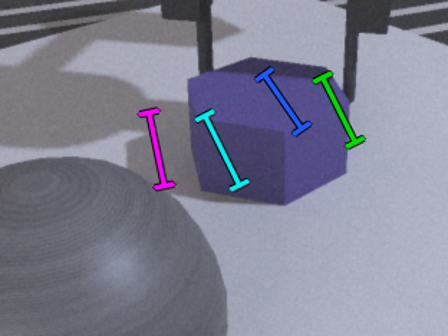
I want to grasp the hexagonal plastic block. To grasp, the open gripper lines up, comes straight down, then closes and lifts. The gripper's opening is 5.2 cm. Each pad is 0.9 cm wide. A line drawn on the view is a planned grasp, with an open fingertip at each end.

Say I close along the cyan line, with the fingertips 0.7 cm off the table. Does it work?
No
